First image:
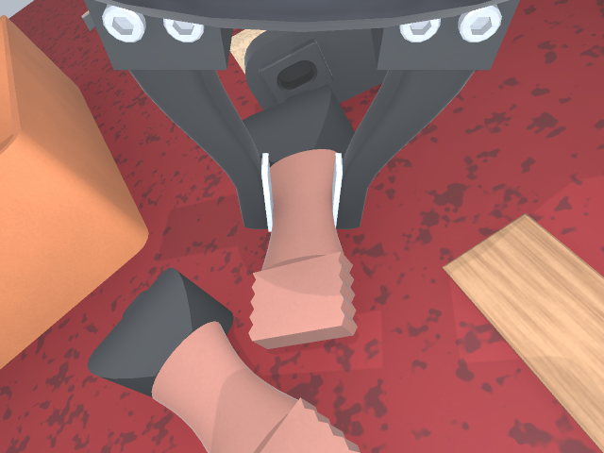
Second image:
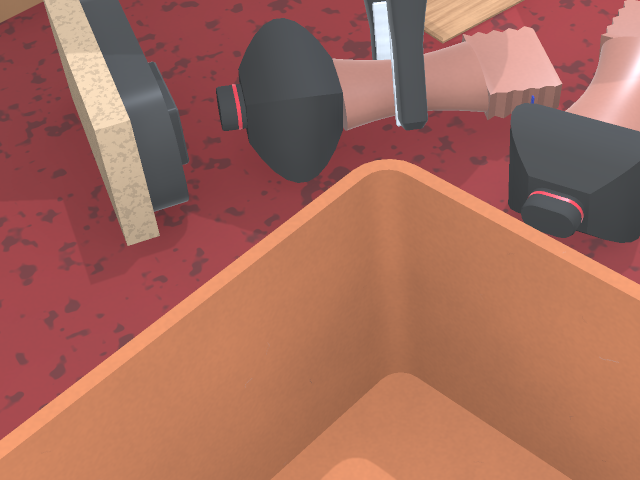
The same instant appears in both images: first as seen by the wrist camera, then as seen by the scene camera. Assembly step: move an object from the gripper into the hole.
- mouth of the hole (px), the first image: [297, 76]
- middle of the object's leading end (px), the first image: [301, 101]
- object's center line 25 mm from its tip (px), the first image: [301, 163]
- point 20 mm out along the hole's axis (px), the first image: [305, 113]
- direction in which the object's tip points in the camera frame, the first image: [0.00, -0.84, 0.55]
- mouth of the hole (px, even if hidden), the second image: [172, 111]
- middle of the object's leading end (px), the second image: [219, 109]
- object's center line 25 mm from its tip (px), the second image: [332, 94]
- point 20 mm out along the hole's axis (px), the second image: [259, 85]
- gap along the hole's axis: 10 mm
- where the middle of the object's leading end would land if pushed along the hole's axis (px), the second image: [175, 122]
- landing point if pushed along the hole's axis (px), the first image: [297, 83]
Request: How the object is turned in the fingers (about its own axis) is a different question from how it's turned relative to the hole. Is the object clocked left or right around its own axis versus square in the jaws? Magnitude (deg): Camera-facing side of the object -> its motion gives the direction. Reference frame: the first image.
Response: 27° left
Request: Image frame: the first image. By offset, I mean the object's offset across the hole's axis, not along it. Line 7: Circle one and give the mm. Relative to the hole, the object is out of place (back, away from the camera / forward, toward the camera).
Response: Back, away from the camera, 3 mm
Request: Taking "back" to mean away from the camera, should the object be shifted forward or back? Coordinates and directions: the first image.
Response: forward
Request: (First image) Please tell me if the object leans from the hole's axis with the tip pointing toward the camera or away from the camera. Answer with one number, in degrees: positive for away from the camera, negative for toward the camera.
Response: -6
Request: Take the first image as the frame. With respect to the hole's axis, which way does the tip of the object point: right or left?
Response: right
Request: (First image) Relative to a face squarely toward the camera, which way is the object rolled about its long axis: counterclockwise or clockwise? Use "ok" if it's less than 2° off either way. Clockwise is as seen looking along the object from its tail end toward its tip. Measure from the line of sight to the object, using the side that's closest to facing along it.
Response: counterclockwise
